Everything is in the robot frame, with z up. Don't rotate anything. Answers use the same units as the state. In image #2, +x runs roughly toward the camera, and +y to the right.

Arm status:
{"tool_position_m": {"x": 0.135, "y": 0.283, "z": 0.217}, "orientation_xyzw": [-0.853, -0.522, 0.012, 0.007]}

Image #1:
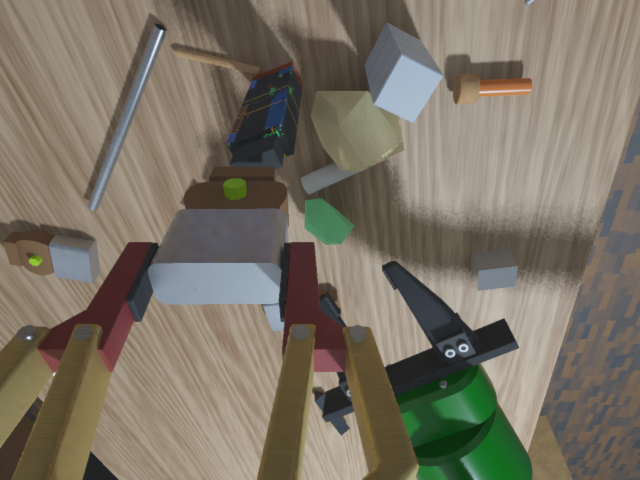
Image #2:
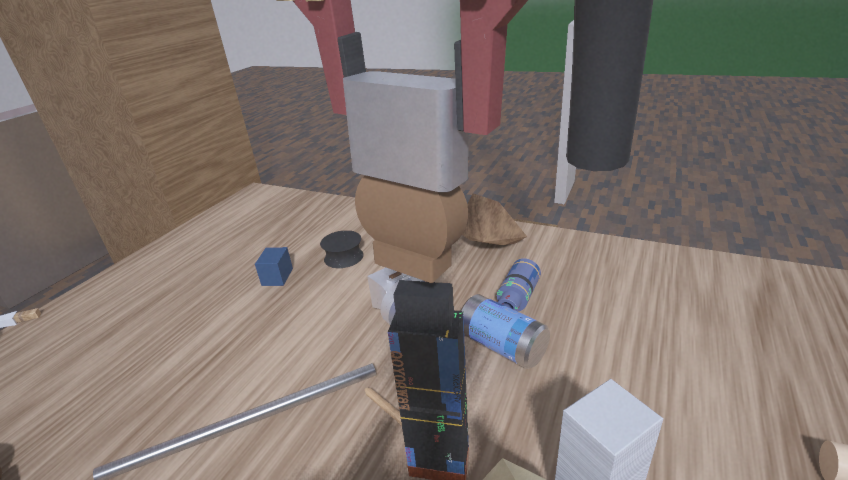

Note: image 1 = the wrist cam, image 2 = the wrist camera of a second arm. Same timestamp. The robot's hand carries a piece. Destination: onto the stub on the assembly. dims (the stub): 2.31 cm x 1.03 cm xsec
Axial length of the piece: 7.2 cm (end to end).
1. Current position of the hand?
{"x": 0.135, "y": 0.283, "z": 0.217}
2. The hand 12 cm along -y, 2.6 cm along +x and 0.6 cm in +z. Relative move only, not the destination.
{"x": 0.026, "y": -0.120, "z": 0.006}
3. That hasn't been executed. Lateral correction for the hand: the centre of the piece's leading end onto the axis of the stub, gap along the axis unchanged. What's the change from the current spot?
{"x": 0.000, "y": 0.003, "z": 0.000}
